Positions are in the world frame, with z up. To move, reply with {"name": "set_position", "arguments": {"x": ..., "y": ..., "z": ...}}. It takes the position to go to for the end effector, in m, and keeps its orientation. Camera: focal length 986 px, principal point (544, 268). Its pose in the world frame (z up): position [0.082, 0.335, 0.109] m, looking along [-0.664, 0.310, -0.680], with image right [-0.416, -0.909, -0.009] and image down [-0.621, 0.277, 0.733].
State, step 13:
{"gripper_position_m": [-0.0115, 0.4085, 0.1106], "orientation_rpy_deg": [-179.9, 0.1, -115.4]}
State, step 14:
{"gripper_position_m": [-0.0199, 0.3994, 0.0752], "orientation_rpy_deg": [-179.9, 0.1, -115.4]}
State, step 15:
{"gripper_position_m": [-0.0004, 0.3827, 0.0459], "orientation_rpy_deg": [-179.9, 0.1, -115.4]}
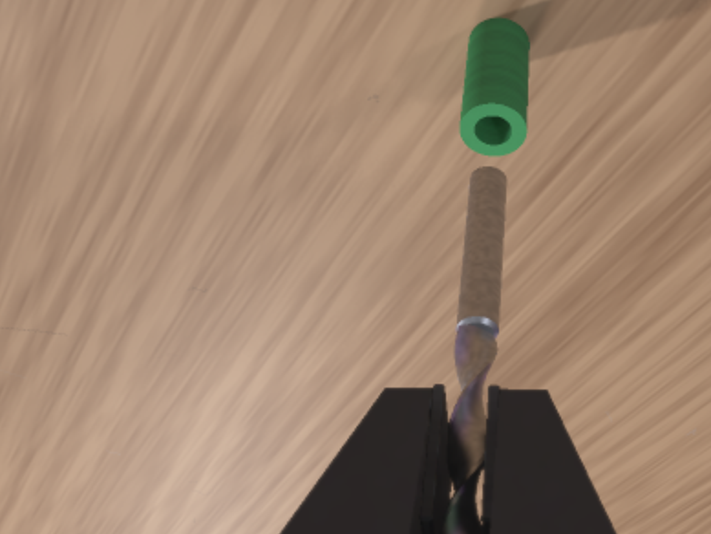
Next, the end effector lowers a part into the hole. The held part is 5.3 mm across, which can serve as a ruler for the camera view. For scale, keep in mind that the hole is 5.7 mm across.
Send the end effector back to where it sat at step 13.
{"name": "set_position", "arguments": {"x": -0.0115, "y": 0.4085, "z": 0.1106}}
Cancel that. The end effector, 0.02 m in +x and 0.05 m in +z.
{"name": "set_position", "arguments": {"x": 0.0196, "y": 0.3827, "z": 0.0959}}
